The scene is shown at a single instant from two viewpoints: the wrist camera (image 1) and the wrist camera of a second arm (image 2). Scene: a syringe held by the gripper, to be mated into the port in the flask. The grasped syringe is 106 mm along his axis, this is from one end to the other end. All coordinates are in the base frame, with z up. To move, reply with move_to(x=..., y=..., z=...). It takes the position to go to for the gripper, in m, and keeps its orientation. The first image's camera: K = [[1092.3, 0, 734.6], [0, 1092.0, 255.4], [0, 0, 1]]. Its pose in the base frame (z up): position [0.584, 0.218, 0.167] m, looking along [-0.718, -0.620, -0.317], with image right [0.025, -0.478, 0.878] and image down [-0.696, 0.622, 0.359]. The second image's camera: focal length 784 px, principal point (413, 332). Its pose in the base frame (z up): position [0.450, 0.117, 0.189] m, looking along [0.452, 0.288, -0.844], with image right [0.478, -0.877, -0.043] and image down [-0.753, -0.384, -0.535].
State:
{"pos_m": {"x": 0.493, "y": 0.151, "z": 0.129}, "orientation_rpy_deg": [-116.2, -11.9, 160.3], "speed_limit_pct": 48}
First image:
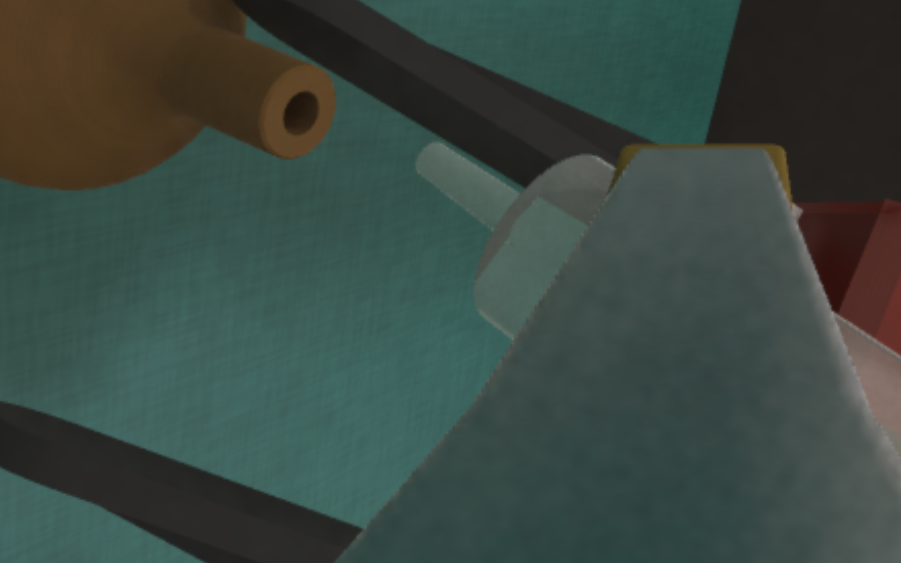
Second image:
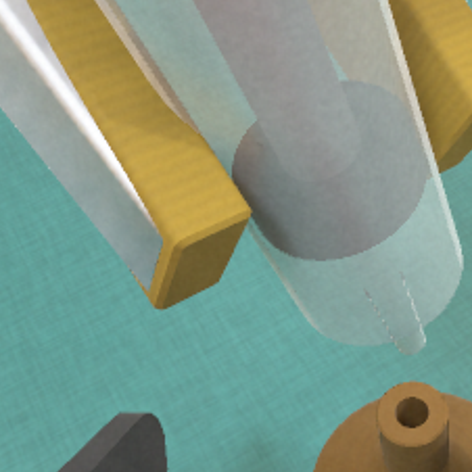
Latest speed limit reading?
48%
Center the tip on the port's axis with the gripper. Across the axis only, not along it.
move_to(x=0.491, y=0.151, z=0.129)
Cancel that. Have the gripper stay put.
move_to(x=0.493, y=0.151, z=0.129)
